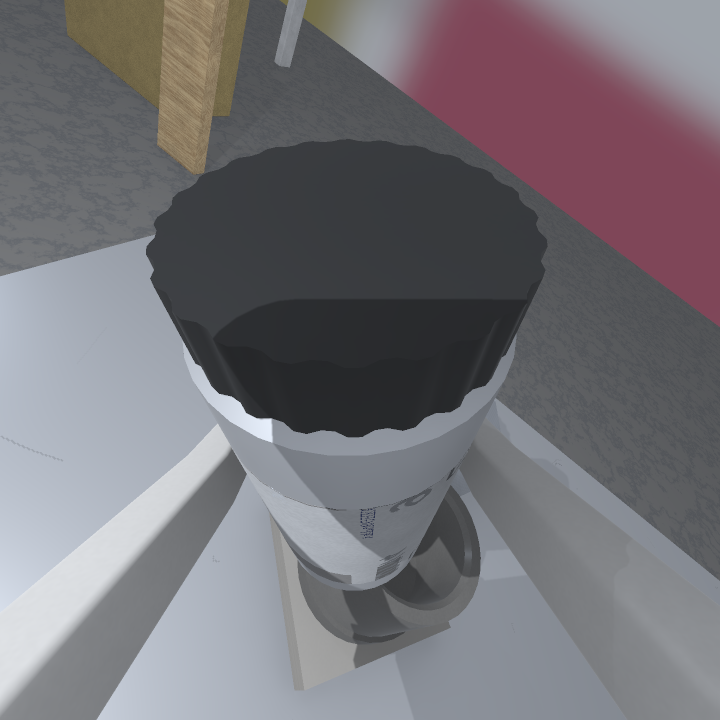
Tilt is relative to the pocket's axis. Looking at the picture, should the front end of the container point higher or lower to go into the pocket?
higher
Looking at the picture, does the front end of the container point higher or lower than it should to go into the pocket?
lower
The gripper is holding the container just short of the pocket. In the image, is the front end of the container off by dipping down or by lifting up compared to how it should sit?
down
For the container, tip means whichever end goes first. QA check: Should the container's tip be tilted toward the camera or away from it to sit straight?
The tip should be tilted 22° toward the camera.
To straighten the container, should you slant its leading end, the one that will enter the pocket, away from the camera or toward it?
toward
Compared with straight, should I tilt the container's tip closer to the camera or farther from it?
Closer to the camera.
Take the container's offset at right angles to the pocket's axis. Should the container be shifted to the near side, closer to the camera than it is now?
No
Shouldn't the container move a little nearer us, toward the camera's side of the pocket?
No
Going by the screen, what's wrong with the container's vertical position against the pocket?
It's high
